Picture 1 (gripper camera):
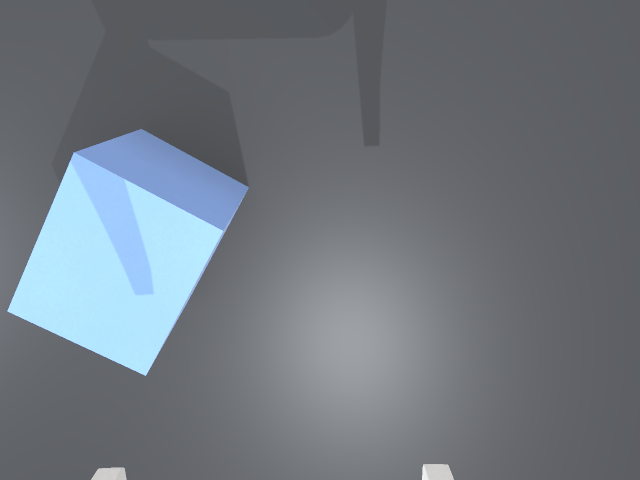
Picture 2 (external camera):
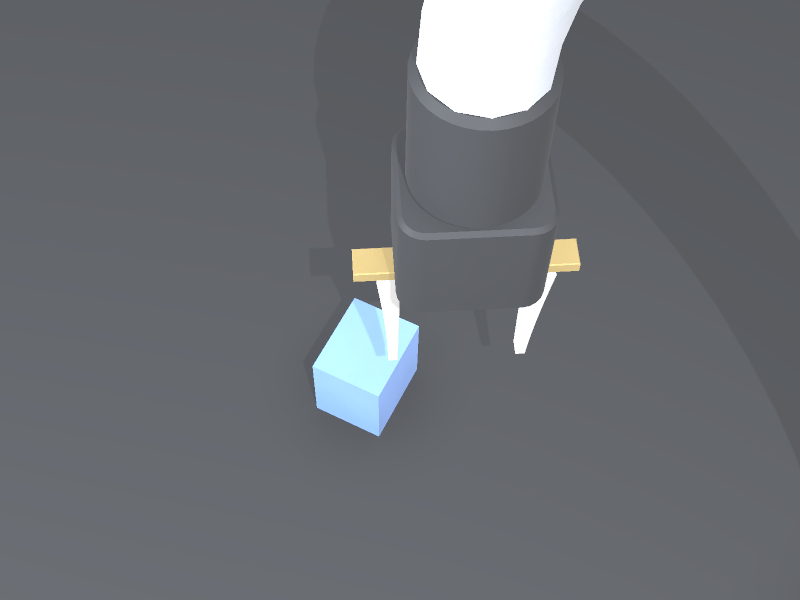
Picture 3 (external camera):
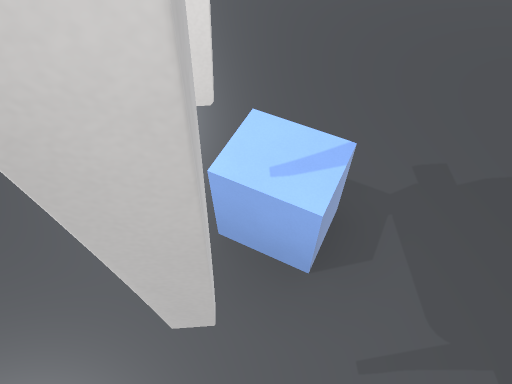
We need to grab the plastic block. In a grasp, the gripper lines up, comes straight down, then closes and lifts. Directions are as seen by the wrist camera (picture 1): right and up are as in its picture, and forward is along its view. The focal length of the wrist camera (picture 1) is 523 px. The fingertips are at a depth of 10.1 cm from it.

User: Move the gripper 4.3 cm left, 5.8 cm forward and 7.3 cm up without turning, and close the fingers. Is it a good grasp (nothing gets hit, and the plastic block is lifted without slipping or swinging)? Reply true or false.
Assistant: false
